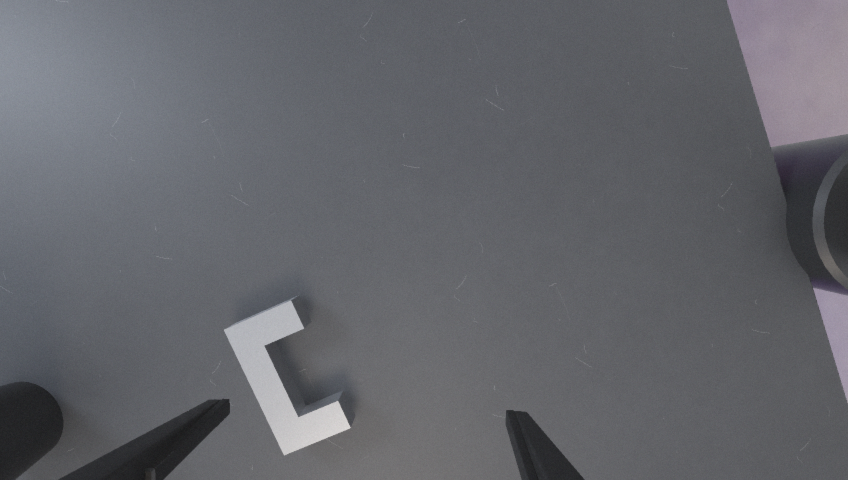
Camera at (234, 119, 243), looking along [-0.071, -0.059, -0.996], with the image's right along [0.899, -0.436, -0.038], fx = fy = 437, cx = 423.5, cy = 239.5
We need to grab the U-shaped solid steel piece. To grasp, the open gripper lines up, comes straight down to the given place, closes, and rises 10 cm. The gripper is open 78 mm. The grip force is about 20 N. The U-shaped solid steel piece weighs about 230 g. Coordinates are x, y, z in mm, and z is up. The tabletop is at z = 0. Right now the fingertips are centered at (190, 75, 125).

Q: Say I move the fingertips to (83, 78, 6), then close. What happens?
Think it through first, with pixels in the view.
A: Open fingertips: (166, 379) and (300, 384)
Their height above the table: 6 mm
Way in: clear.
The fingers overlap it by 8 mm from their tips.
Width at the pads: 17 mm
Once gripped, the pads press on it about 10° from head-on.
Weight: about 230 g
Center of mass: (285, 377), 8 mm horizontally from the middle of where it's gripped
The pads can hold that.
Answer: It's held firmly, and lifts cleanly.
